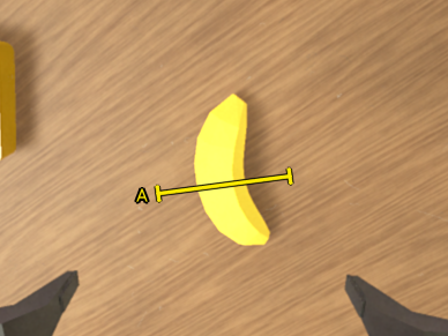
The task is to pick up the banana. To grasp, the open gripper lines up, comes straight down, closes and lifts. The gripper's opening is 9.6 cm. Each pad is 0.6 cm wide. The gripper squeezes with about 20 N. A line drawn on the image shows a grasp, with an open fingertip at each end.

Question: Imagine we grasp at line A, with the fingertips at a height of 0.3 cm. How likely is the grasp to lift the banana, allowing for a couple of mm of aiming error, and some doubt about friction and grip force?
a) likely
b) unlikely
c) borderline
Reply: a
